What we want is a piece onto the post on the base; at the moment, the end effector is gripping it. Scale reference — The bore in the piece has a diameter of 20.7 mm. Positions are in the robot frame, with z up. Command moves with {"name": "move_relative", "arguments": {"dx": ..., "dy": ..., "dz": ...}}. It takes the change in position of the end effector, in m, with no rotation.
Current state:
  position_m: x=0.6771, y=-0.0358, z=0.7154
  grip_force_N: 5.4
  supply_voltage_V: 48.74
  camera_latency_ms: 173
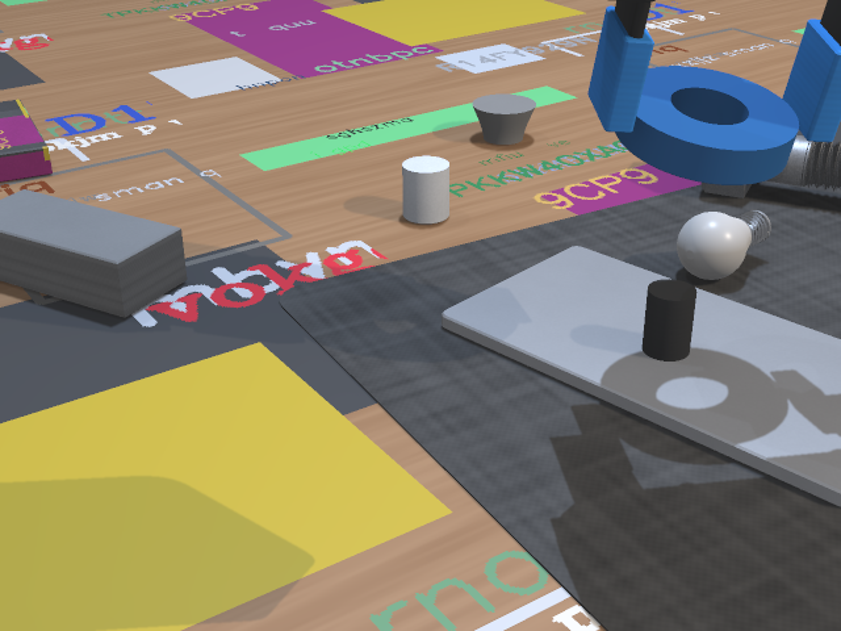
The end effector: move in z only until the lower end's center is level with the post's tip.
{"name": "move_relative", "arguments": {"dx": 0.0000, "dy": 0.0000, "dz": -0.0473}}

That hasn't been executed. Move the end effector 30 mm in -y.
{"name": "move_relative", "arguments": {"dx": 0.0000, "dy": -0.0300, "dz": 0.0000}}
